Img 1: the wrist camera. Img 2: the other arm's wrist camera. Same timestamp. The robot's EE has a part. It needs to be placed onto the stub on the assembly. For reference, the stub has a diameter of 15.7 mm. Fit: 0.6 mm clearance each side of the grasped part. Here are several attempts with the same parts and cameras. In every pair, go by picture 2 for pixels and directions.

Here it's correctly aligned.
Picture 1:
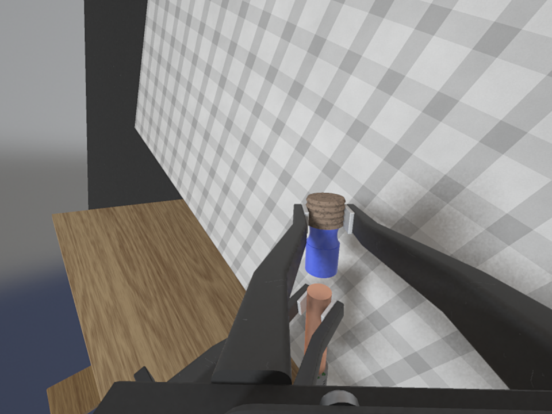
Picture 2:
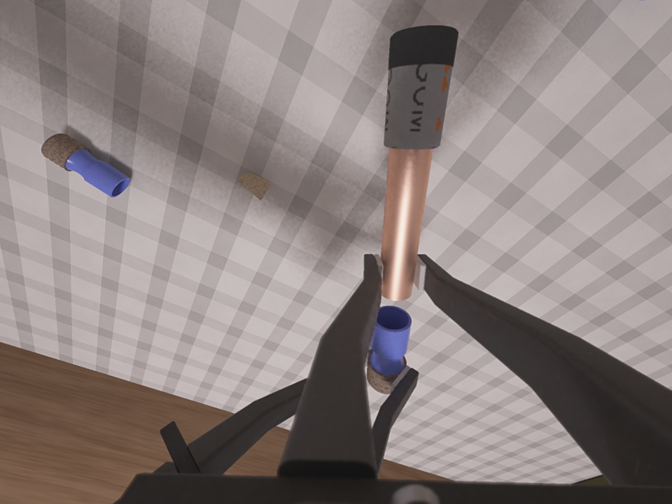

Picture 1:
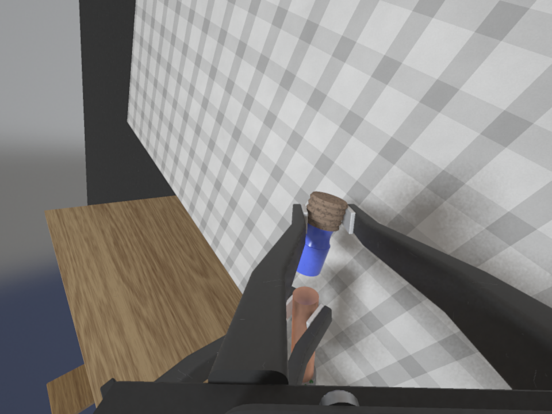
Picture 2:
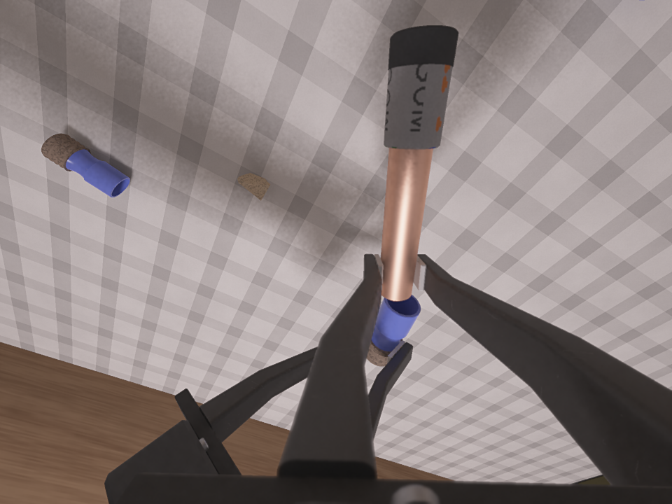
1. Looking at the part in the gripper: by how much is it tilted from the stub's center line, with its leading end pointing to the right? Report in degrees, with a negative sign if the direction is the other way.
+13.4

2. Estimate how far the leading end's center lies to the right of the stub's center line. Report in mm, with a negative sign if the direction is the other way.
+5

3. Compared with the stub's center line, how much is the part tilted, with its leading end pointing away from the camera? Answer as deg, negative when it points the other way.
-6.4

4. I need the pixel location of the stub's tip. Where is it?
[394, 290]

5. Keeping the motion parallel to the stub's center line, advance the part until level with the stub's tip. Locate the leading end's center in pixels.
[405, 281]

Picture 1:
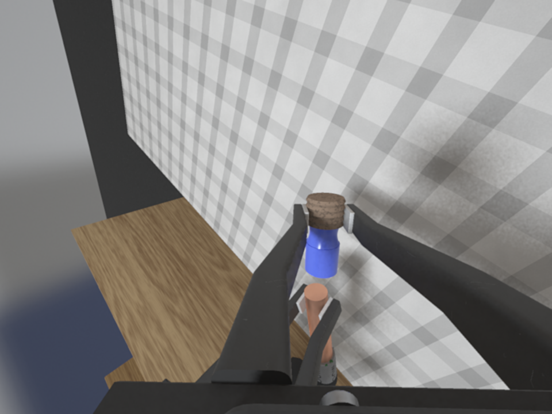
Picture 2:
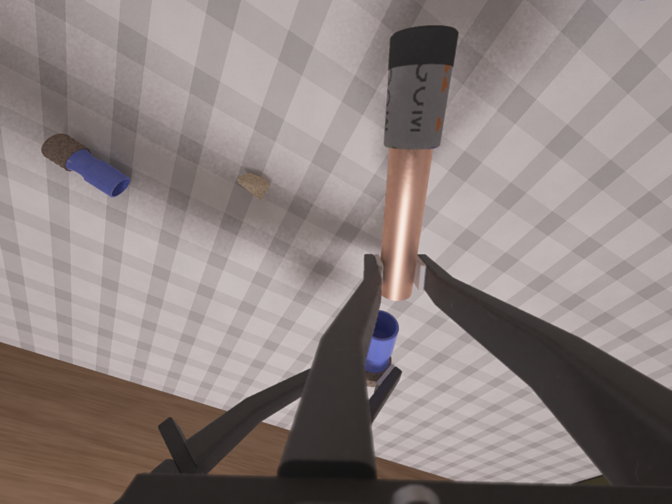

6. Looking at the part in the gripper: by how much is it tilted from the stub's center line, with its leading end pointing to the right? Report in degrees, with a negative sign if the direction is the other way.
+4.4

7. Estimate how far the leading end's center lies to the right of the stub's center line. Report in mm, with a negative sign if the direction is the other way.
-6

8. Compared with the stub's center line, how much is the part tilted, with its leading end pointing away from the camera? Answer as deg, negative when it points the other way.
-9.4

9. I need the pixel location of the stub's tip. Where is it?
[394, 290]

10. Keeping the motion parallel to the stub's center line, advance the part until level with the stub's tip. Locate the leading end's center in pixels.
[382, 289]
